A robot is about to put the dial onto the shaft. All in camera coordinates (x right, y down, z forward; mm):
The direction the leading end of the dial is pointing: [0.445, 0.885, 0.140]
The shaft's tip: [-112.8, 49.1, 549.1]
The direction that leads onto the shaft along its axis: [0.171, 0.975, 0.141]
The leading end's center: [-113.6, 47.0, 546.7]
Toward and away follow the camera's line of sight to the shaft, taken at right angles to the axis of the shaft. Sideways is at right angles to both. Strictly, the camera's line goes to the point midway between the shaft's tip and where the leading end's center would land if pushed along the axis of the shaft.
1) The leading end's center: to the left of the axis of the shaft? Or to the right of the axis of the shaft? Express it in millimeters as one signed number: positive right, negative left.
-0.8
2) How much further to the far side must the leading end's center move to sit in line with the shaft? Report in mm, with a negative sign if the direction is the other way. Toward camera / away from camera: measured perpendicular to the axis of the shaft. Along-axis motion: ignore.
1.9
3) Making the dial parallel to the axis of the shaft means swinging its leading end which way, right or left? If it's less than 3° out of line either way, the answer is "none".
left
